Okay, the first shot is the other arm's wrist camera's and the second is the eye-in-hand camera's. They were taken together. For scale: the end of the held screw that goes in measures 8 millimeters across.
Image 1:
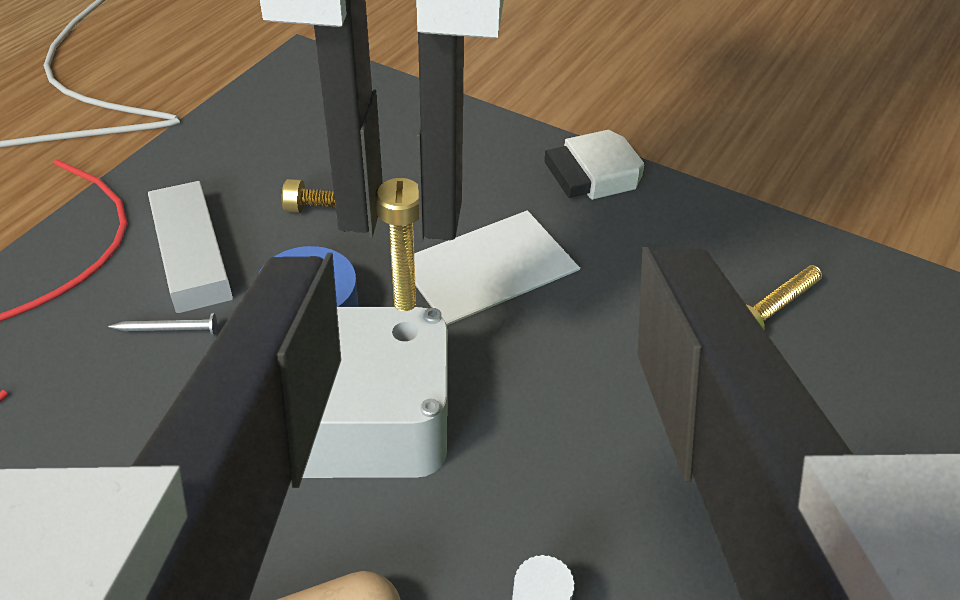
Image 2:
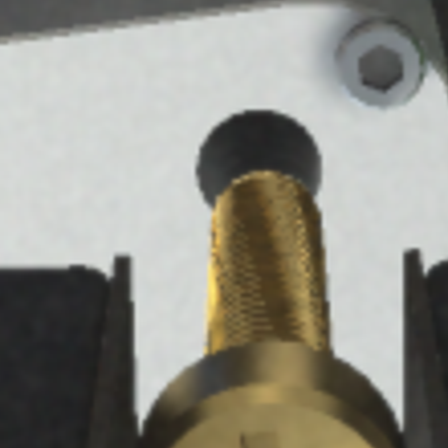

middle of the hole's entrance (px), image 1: x=405, y=331
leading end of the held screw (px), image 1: x=405, y=304
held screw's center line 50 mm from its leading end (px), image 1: x=399, y=196
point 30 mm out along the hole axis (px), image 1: x=402, y=274
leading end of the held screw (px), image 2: x=266, y=223
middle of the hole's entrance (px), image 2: x=259, y=170
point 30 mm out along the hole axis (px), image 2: x=260, y=303
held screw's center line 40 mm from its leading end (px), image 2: x=270, y=437
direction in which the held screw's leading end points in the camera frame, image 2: [0.00, -0.37, 0.93]
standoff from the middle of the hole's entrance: 0.0144 m
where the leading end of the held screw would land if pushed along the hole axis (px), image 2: x=265, y=164
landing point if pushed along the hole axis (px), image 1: x=406, y=330
